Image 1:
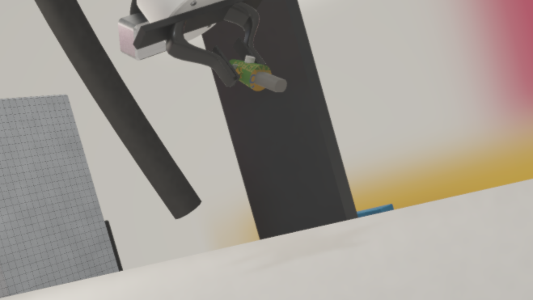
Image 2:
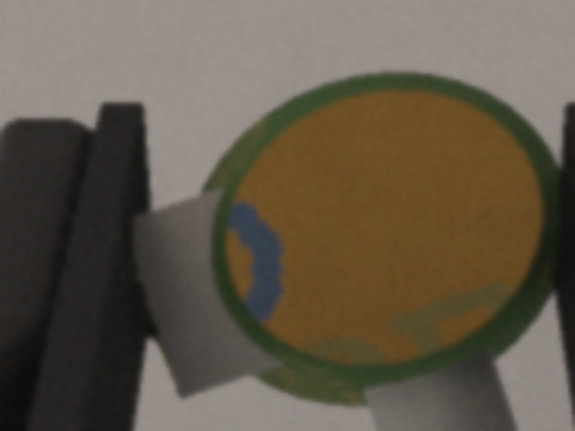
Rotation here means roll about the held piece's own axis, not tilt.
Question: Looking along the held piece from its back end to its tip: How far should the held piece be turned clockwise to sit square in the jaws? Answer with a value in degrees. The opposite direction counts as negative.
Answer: 19
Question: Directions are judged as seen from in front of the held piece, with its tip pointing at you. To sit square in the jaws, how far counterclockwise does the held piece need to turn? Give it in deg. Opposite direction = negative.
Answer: 19
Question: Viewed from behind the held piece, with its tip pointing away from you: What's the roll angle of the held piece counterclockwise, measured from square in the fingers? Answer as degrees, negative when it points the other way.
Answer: 19
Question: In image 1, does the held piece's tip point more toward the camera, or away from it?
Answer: toward
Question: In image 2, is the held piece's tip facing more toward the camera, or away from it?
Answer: away
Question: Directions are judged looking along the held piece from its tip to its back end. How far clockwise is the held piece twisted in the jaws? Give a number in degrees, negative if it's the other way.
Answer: 19
